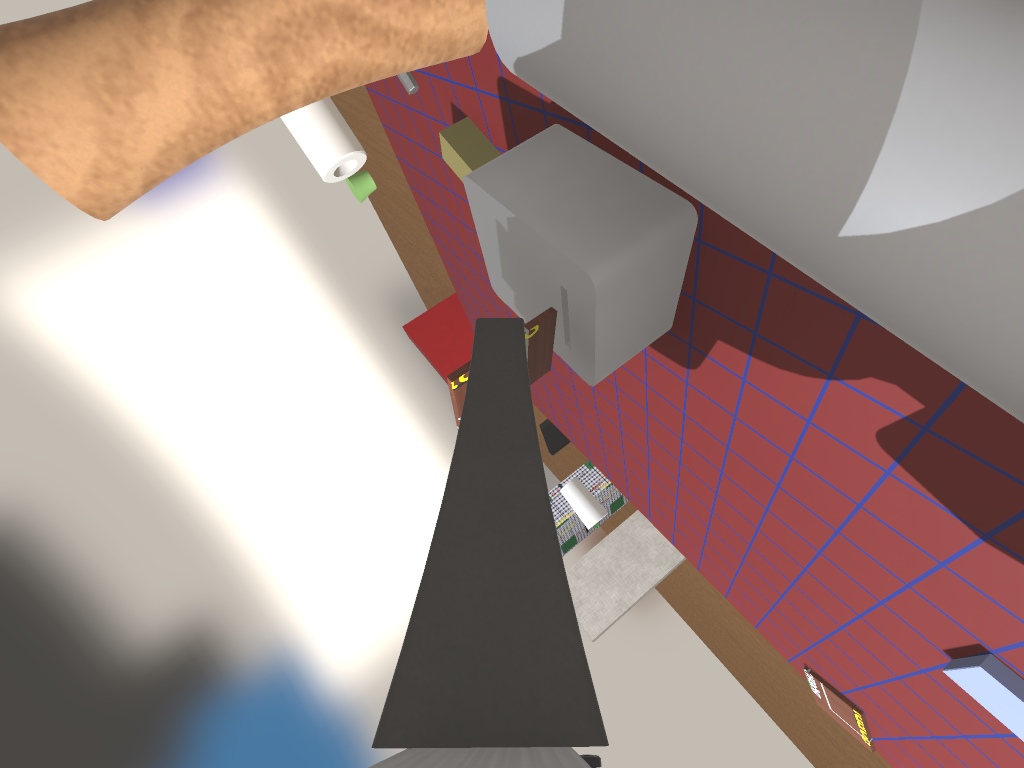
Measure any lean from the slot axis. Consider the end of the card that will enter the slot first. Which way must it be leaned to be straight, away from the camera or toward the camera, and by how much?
Toward the camera, 10°
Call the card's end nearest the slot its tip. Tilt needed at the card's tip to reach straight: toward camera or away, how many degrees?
Toward, 10°
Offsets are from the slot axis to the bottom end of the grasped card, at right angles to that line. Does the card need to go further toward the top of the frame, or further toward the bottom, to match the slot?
Further toward the top
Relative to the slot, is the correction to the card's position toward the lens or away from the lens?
Toward the lens
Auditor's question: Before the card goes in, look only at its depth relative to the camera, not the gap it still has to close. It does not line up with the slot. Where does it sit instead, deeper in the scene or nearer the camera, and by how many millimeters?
Deeper in the scene, 4.4 mm
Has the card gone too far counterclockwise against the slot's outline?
No
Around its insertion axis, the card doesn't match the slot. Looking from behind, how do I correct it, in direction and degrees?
Counter-clockwise by 2°
